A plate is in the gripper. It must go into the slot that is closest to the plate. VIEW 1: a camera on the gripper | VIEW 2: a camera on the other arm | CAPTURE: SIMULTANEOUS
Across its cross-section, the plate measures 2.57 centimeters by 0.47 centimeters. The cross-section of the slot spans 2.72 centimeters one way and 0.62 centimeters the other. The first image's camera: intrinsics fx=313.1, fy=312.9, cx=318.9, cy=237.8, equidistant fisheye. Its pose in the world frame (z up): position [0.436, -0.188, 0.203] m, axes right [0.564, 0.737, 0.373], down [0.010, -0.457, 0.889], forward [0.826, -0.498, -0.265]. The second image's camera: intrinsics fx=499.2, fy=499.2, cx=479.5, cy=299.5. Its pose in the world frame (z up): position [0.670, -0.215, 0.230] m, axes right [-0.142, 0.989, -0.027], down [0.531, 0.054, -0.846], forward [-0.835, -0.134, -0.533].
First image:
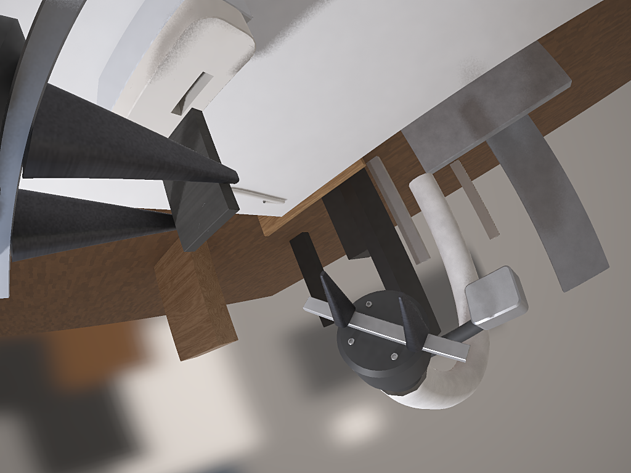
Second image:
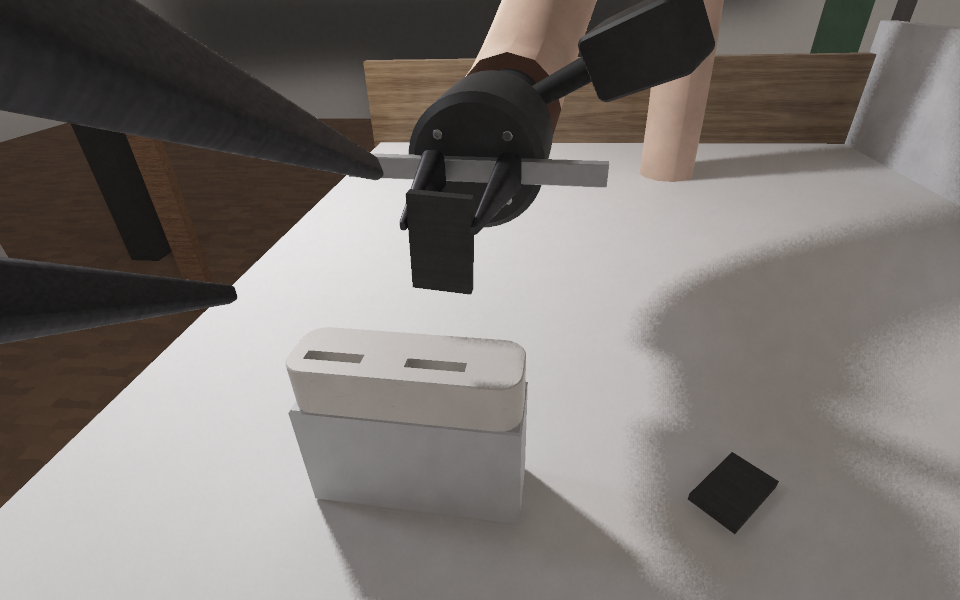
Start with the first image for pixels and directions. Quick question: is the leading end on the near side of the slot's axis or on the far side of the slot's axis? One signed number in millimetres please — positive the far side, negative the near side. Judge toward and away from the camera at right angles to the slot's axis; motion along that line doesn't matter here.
-11
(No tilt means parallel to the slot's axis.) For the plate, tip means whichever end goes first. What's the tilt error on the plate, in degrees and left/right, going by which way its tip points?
4° left
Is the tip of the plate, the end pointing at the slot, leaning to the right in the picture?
No
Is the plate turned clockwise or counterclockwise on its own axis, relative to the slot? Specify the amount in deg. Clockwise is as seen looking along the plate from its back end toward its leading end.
Clockwise, 2°
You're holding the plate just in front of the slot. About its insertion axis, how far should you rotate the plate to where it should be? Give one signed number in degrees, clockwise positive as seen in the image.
-2°
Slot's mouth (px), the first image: (191, 94)
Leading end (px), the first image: (177, 132)
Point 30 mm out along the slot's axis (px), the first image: (202, 142)
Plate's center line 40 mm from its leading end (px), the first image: (206, 223)
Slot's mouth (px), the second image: (435, 365)
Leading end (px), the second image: (443, 288)
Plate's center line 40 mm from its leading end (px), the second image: (440, 201)
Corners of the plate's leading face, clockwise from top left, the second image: (415, 281), (473, 289), (471, 295), (412, 287)
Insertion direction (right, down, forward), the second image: [0.03, 0.85, 0.53]
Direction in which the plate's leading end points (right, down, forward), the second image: [-0.01, 0.81, 0.58]
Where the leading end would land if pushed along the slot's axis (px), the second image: (447, 346)
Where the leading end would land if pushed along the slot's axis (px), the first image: (169, 81)
